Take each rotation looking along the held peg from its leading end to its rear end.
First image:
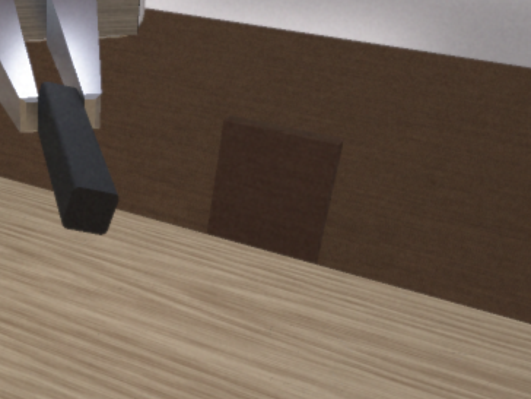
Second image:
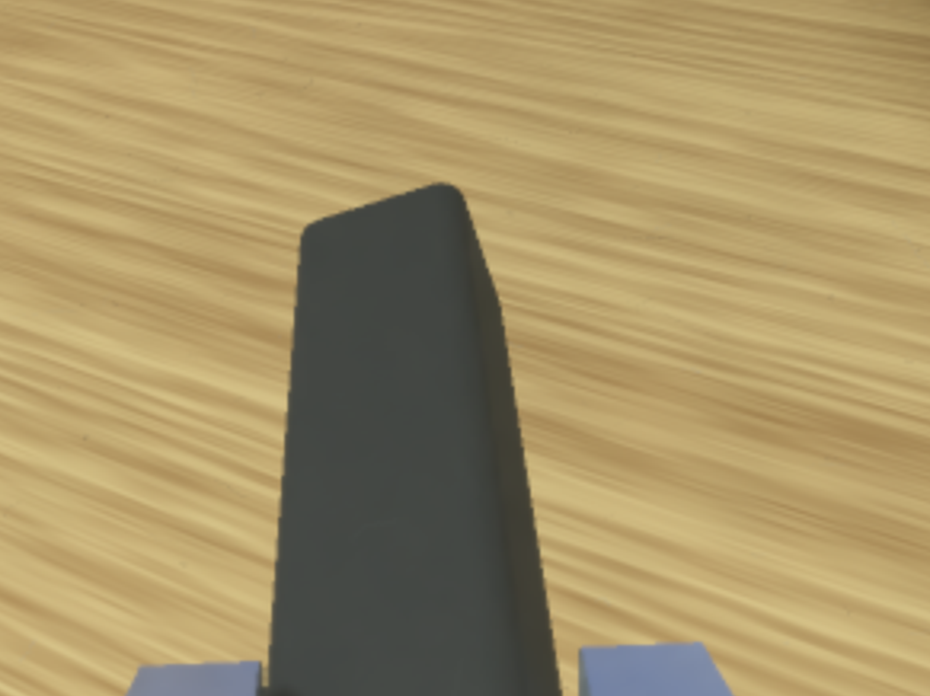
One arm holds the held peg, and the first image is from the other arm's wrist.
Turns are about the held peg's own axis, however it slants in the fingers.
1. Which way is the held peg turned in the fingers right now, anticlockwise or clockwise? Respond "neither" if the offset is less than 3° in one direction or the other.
clockwise
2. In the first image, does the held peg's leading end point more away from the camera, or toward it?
toward
